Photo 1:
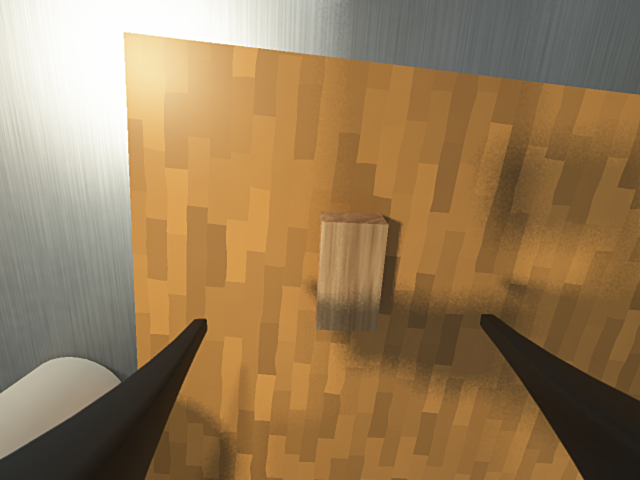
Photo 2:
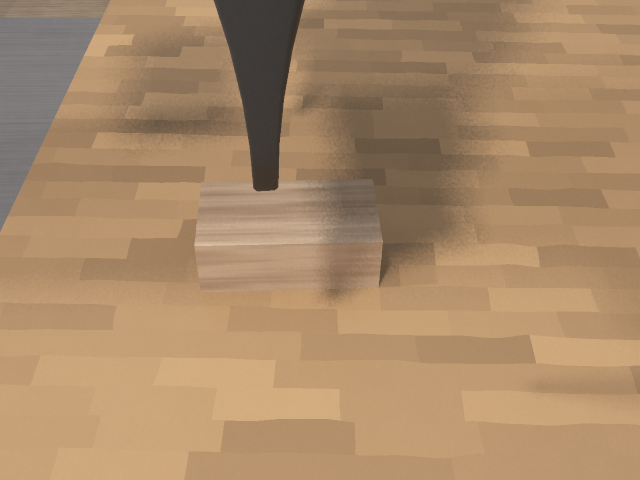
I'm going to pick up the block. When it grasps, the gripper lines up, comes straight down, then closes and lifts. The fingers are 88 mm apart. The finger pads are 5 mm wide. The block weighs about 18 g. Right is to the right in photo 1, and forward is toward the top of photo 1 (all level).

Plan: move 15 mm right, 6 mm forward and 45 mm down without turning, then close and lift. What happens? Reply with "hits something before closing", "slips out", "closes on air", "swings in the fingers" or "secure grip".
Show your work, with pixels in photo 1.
Open fingertips: (268, 256) and (471, 254)
Their height above the table: 25 mm
Way in: clear.
Between the pads: nothing. They close 6 mm short of it.
Answer: closes on air
